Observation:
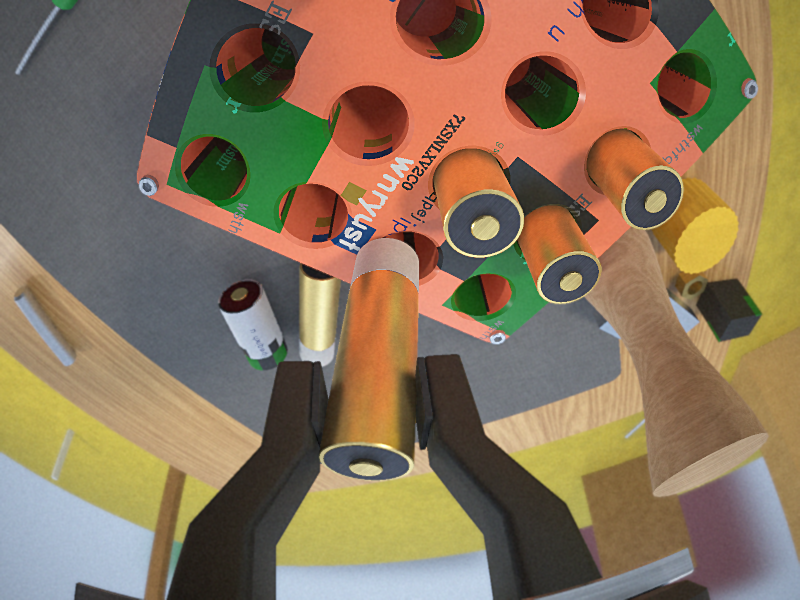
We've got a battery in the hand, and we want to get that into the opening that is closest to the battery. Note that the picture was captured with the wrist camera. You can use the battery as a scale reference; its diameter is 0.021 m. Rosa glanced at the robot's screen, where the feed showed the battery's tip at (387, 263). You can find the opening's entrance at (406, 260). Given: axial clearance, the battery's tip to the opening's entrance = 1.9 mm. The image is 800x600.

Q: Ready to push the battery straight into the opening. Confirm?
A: Not yet. Tilt the battery's rear end 4° to the right, pivoting on its tip. Move the battery 6.3 mm to the right and 0.8 mm away from the viewer. Then push it straight in.
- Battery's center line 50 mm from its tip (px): (373, 390)
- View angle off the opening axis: 39°
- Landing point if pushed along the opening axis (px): (387, 259)
